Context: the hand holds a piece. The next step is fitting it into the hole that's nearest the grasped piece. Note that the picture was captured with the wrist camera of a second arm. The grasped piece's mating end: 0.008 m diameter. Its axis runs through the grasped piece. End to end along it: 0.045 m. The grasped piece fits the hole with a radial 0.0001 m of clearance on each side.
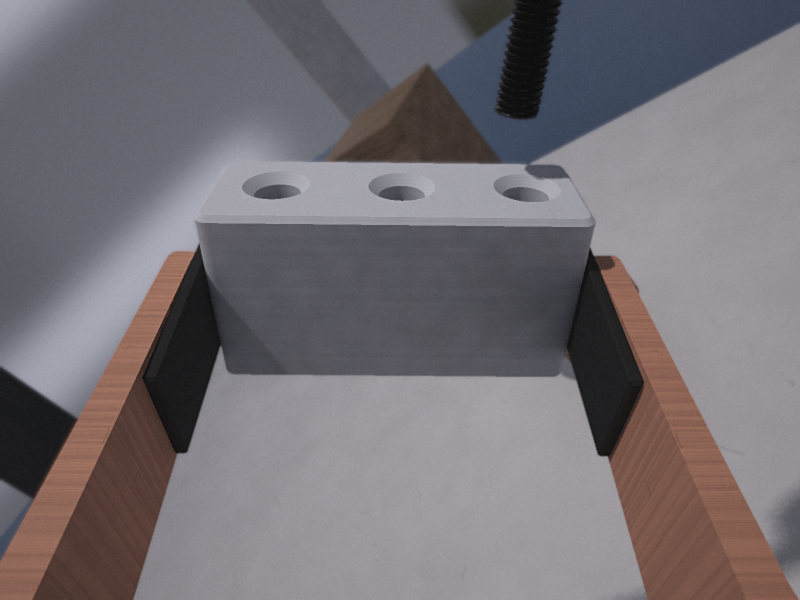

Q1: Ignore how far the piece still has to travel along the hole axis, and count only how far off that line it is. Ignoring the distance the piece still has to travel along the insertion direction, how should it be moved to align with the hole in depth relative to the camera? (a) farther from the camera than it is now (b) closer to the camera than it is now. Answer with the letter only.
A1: b

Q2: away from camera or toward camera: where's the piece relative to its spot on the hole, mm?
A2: away from camera, 6.4 mm

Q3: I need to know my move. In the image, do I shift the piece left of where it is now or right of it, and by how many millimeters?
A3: Right of it, 3.7 mm

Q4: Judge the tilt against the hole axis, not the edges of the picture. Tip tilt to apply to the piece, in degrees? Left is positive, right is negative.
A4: -4°

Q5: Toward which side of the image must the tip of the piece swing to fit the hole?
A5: Right
